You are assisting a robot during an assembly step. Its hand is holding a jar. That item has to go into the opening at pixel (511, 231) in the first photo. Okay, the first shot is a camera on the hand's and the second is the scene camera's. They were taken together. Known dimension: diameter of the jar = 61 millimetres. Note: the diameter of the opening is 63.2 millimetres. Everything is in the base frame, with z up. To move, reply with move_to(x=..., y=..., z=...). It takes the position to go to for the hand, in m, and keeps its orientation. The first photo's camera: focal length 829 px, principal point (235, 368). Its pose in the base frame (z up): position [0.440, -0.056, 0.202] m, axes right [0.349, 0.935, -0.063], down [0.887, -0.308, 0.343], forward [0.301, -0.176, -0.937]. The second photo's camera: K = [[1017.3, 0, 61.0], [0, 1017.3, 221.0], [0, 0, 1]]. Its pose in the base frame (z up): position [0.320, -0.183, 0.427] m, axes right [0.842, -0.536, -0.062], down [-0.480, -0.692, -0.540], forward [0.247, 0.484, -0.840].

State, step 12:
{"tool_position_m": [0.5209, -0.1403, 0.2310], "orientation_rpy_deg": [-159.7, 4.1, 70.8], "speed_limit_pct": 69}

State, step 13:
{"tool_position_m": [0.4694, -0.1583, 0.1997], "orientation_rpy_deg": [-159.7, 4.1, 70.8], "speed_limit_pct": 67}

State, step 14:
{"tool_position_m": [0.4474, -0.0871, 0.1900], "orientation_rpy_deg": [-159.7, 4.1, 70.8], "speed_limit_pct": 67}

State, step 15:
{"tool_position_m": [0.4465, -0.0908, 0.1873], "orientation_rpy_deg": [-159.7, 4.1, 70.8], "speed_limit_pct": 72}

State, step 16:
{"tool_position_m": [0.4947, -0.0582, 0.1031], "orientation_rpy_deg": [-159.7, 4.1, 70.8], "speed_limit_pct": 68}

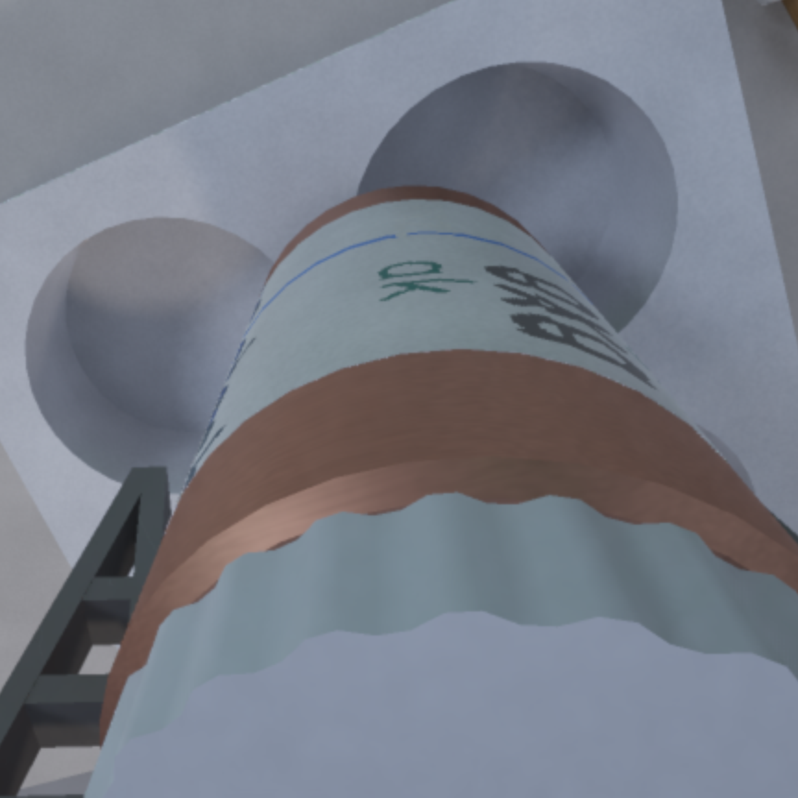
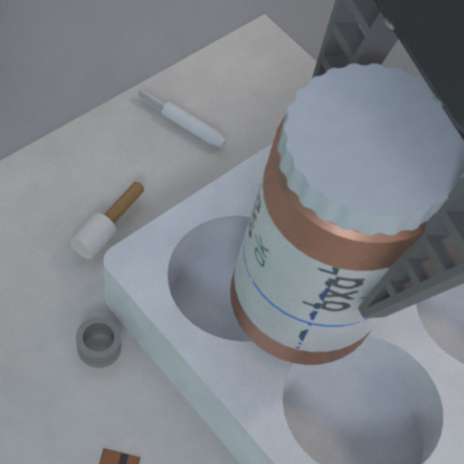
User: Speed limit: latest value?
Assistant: 68%
